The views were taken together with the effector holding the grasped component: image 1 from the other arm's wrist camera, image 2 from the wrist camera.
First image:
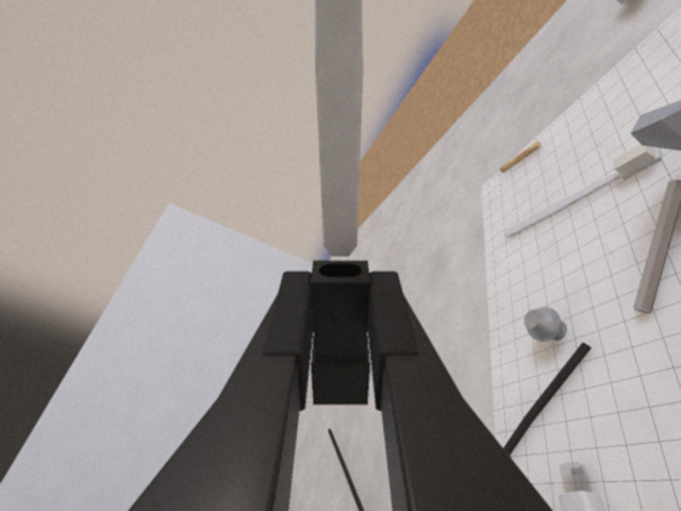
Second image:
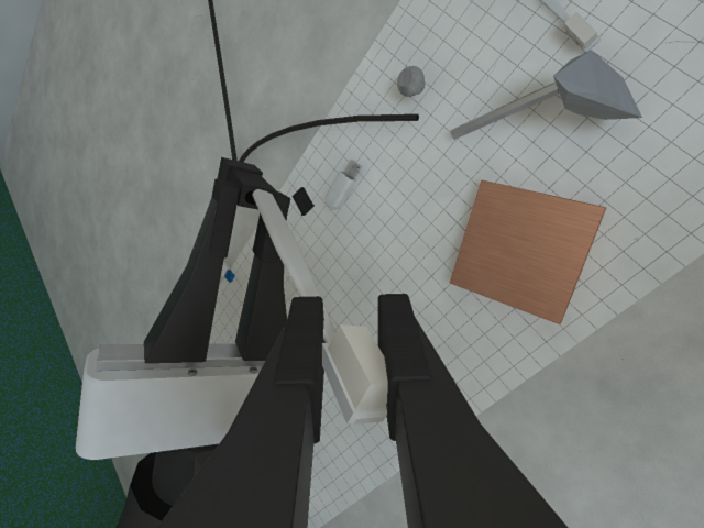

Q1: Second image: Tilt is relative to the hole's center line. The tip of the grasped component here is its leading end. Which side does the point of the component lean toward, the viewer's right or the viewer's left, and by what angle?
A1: The viewer's right, 3.3°
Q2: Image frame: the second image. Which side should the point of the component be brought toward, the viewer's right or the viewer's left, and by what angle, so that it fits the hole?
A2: The viewer's left, 3.3°
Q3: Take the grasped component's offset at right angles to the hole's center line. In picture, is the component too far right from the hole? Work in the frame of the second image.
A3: Yes
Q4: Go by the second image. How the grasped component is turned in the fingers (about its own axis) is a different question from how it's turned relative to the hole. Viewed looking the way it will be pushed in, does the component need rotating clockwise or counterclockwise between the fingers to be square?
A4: counterclockwise
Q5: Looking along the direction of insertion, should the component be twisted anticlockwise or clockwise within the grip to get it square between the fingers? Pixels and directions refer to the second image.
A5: anticlockwise
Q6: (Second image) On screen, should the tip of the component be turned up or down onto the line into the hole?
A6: down
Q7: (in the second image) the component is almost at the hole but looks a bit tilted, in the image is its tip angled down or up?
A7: its tip is angled up.
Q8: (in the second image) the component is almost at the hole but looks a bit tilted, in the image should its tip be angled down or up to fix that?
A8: its tip should be angled down.
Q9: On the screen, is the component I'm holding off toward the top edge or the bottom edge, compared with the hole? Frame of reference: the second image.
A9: top
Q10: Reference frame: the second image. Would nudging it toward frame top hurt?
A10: Yes
